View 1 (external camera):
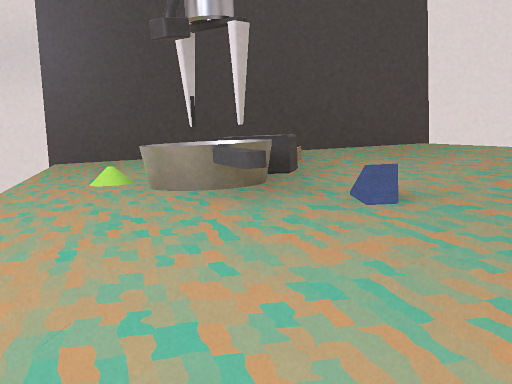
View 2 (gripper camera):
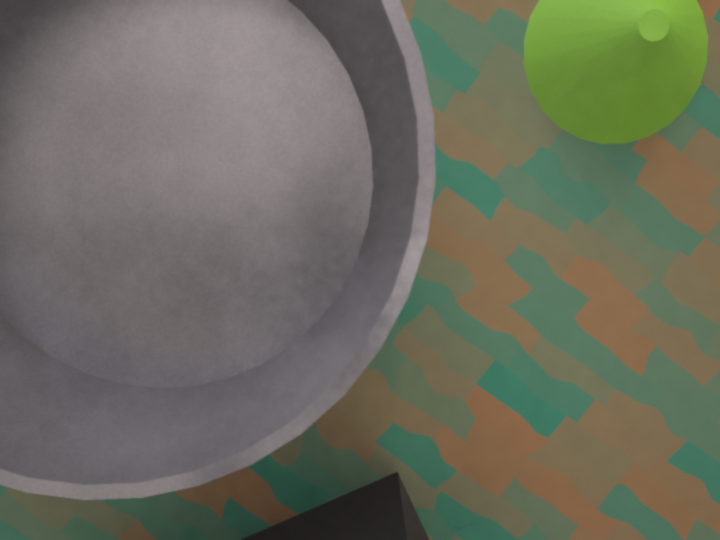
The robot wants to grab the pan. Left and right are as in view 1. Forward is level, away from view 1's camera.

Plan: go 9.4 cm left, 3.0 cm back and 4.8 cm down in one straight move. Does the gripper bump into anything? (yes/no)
yes
